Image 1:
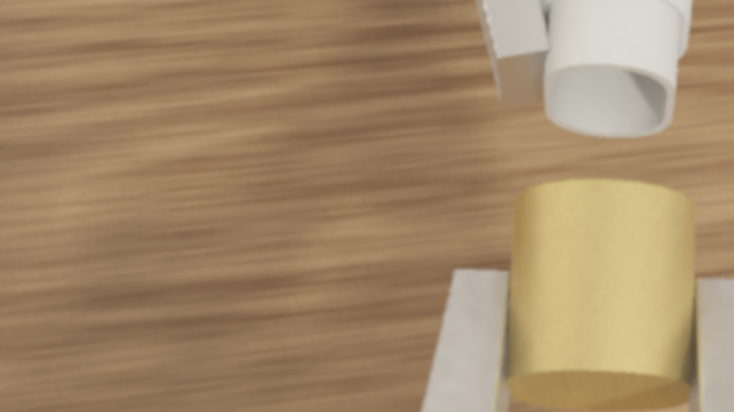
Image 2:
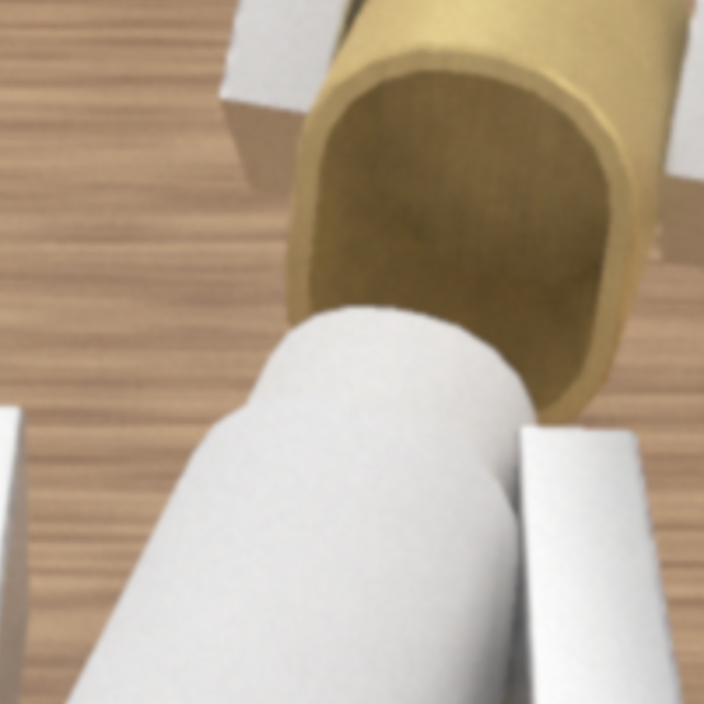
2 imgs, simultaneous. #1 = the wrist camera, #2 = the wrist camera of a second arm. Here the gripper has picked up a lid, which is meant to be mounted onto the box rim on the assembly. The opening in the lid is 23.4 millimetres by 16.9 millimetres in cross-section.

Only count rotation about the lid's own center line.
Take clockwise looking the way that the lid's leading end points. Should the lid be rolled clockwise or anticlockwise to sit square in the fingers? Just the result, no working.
clockwise
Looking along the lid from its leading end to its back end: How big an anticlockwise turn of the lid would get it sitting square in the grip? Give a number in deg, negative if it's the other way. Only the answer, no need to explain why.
1.7
